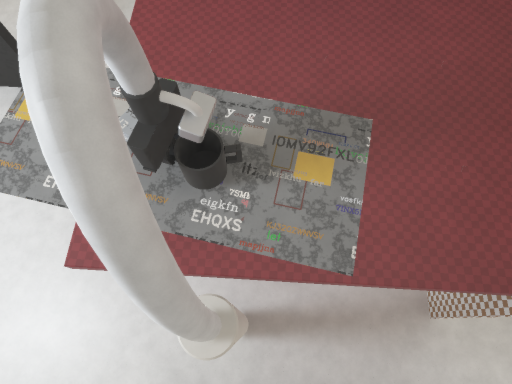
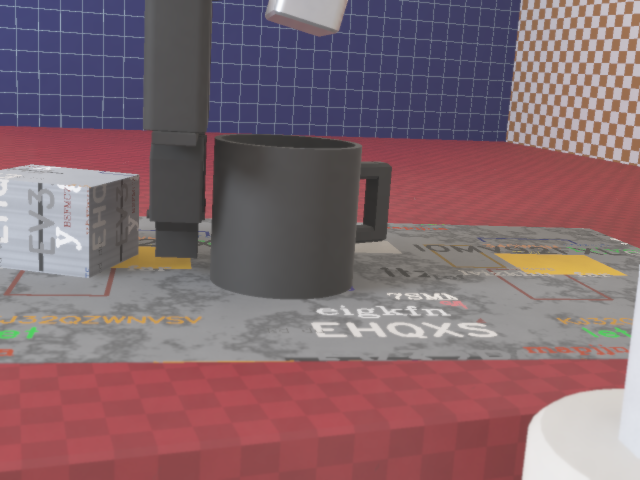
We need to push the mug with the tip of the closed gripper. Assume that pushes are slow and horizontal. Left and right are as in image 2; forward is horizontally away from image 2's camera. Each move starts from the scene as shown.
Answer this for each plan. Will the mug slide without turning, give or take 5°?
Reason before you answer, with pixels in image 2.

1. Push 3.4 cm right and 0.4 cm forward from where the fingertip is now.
Center of mass: [293, 222]
Path: [176, 254] to [239, 256]
Looking along the push, its line passes 0.1 cm right of the center of mass.
That leaves almost no lever to turn it.
Answer: Yes.

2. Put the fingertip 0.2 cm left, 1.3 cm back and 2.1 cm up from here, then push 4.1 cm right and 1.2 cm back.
Center of mass: [293, 222]
Path: [170, 220] to [247, 229]
Looking along the push, its line passes 3.9 cm right of the center of mass.
Pushing on the right turns it counterclockwise.
Answer: No.
